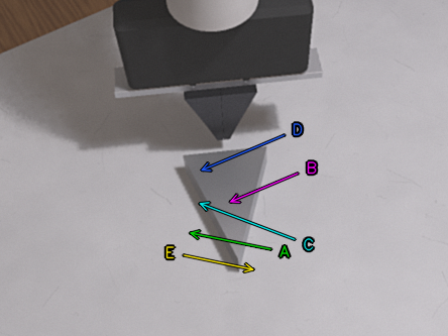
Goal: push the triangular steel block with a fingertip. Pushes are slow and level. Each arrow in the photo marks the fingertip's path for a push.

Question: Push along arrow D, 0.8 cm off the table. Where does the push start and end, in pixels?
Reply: From (284, 135) to (202, 170)

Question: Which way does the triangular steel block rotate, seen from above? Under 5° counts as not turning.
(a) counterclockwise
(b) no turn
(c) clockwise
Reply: a
